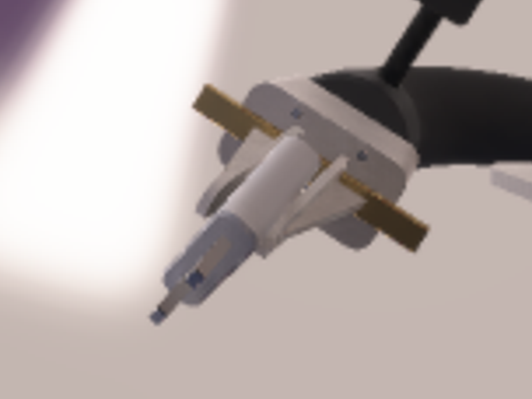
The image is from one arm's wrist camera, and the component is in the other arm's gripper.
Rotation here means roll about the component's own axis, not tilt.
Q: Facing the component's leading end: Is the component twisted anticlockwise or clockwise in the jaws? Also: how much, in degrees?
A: clockwise, 12 deg
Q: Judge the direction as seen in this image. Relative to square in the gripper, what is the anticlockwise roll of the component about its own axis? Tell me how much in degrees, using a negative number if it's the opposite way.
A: -12
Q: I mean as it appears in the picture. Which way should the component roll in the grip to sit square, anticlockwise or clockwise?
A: anticlockwise
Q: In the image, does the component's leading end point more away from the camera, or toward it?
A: toward
